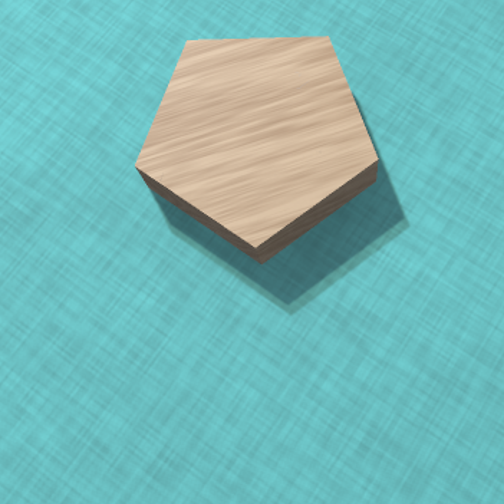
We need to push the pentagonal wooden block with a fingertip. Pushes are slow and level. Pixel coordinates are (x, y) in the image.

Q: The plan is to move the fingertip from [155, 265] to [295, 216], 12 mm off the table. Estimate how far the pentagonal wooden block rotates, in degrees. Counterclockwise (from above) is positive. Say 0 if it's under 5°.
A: 31
